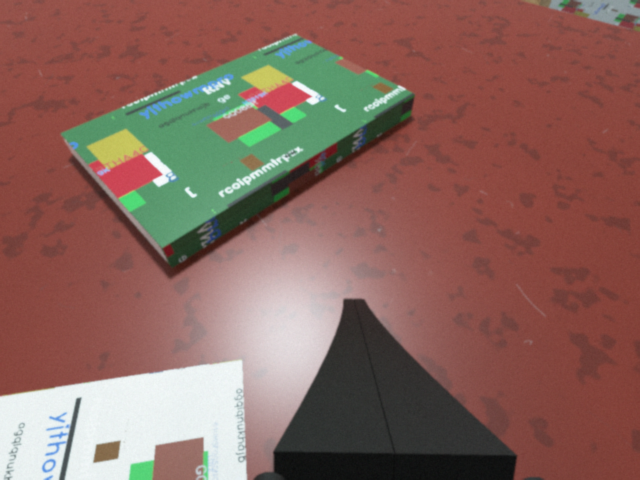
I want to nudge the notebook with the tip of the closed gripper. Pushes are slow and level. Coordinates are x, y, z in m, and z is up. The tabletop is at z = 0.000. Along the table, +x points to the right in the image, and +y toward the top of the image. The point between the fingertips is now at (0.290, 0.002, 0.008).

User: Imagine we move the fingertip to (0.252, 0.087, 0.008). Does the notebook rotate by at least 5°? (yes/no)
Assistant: no

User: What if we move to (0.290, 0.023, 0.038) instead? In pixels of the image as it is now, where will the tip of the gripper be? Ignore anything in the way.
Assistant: (355, 203)
